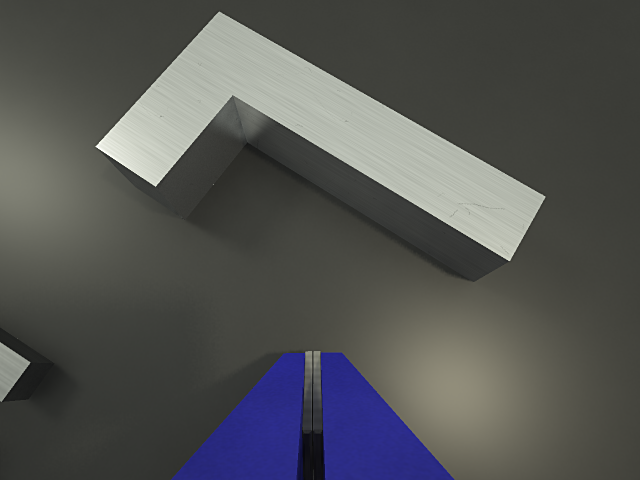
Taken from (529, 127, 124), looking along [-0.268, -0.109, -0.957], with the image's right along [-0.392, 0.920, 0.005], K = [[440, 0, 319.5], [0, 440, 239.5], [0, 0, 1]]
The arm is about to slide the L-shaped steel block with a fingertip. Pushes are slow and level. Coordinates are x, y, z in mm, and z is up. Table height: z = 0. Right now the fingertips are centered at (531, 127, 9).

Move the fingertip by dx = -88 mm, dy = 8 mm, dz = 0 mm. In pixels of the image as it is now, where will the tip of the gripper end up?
(453, 108)

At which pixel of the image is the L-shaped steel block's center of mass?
(307, 147)

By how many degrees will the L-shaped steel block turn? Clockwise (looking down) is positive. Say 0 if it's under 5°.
-42

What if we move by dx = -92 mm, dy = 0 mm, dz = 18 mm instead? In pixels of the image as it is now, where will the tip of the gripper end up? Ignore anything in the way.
(449, 45)

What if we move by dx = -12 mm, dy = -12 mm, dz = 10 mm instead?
(287, 308)
